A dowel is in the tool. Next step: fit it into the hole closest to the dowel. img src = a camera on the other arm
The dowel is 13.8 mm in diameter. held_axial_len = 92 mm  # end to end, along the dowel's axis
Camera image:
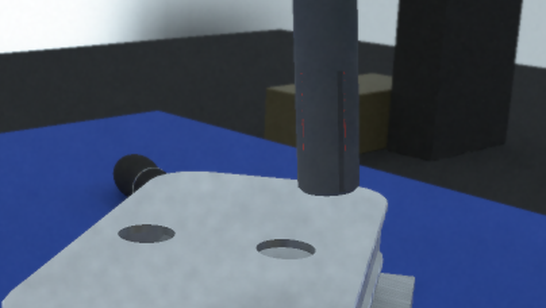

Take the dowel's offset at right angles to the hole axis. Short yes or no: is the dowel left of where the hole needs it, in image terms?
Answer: No
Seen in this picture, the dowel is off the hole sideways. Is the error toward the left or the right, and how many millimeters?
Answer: Toward the right, 9.1 mm
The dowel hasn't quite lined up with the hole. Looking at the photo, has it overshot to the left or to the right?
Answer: It has overshot to the right.
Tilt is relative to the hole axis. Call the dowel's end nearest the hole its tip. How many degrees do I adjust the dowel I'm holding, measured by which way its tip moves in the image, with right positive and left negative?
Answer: -4°
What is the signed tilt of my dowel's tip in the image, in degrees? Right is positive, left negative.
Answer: 4°
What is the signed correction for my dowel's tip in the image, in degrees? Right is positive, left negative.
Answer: -4°
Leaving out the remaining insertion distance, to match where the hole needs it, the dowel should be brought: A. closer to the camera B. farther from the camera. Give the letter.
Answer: B
